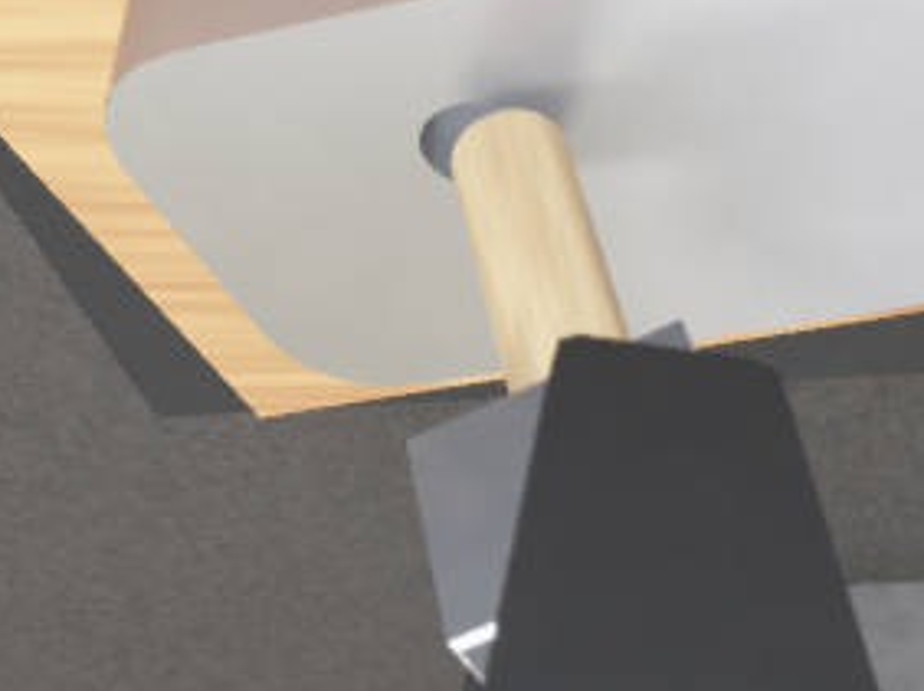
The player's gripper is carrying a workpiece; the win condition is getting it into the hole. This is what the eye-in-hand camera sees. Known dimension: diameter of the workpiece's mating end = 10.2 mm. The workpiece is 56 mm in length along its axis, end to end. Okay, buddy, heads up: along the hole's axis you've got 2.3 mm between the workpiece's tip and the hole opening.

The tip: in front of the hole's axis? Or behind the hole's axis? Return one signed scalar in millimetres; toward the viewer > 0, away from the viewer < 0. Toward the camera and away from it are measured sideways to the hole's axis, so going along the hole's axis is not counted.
2

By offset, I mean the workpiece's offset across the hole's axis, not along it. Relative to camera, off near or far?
Near

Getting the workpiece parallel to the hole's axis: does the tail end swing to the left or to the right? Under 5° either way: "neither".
Left

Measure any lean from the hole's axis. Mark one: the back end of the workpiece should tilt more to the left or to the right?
left

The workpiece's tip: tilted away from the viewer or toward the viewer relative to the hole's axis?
Away

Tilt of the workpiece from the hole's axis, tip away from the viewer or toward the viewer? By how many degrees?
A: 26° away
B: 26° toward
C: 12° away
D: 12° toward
C
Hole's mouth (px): [483, 147]
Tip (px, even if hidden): [507, 151]
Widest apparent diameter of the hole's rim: 128 px
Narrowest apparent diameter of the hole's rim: 85 px
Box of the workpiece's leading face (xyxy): [461, 112, 553, 188]
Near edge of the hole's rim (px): [486, 103]
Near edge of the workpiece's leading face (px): [508, 112]
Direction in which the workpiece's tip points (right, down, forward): [-0.25, -0.77, 0.59]
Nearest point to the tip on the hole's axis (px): [481, 167]
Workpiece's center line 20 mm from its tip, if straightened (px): [494, 341]
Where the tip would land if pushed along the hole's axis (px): [509, 131]
